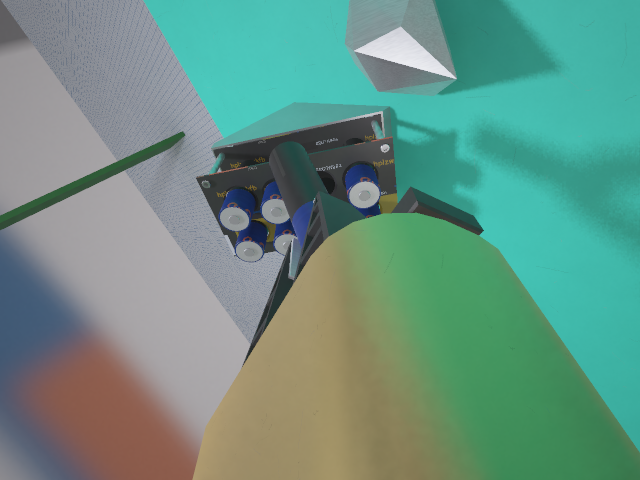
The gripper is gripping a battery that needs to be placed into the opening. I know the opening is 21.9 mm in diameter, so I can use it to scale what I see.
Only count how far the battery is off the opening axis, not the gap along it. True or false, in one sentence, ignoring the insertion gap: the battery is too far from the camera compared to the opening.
False, it is not too far from the camera.
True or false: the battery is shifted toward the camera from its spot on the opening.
True
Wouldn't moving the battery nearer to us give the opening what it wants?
No
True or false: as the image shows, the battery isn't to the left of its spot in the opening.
False
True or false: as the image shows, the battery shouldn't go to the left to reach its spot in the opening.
True
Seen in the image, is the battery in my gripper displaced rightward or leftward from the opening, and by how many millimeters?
Leftward, 20.0 mm
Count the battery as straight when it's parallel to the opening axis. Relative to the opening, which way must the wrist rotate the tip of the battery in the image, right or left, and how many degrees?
Right, 18 degrees
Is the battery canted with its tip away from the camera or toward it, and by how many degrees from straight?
Tip toward the camera, 9°
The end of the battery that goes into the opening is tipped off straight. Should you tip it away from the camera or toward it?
away
